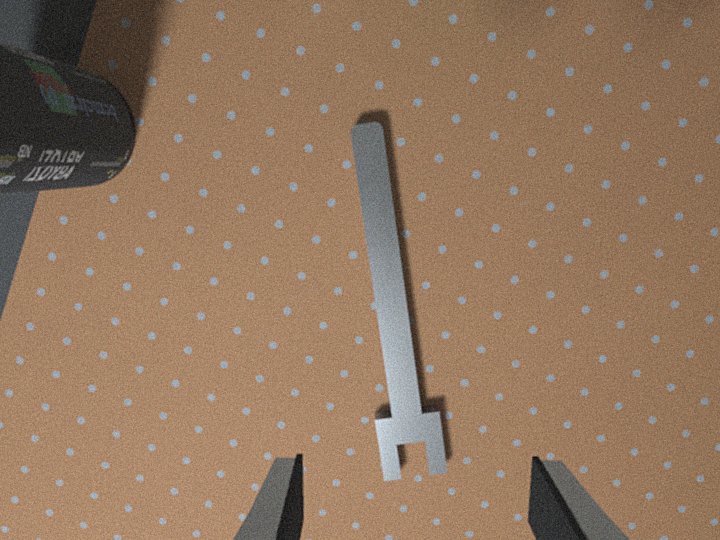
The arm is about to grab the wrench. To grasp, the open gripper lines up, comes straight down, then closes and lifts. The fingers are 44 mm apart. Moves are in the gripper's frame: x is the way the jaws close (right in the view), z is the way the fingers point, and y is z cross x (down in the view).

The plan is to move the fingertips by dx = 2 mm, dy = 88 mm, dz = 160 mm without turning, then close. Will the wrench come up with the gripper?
No

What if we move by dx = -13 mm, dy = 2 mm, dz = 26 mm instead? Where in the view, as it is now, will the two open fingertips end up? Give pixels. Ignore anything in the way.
(261, 431) and (442, 432)

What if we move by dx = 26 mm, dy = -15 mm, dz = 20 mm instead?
(429, 377) and (626, 379)

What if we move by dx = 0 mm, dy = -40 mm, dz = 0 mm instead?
(300, 284) and (542, 286)
